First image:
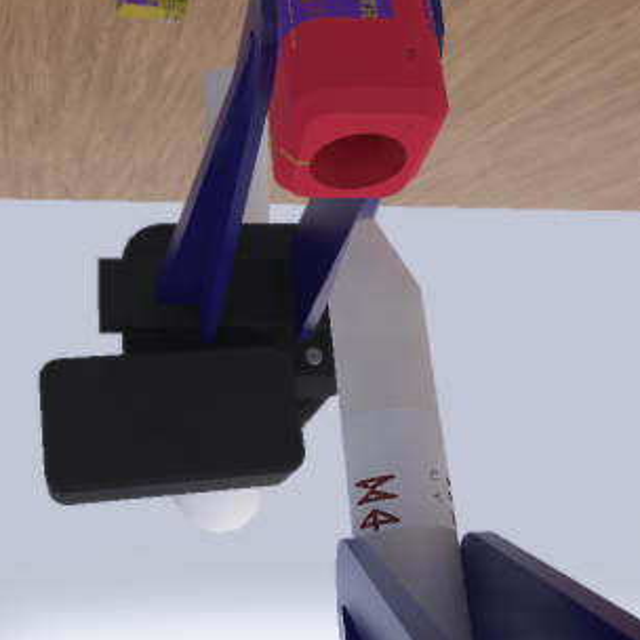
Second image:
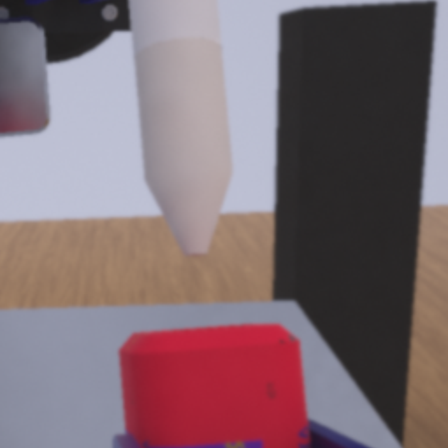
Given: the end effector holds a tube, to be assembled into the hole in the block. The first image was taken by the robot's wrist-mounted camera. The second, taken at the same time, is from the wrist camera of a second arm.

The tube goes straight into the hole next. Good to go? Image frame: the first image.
Yes. It's lined up and straight, so guide it straight in.
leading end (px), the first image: (365, 224)
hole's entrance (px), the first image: (357, 162)
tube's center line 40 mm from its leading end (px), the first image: (399, 498)
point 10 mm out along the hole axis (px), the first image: (365, 221)
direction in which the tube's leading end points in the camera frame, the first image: [-0.05, -0.92, 0.38]
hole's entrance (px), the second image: (203, 328)
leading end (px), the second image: (195, 254)
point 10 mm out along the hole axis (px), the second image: (197, 259)
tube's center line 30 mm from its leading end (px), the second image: (177, 54)
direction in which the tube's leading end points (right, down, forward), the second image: [0.08, 0.99, -0.07]
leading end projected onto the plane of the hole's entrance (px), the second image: (202, 328)
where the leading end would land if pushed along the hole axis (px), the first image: (357, 161)
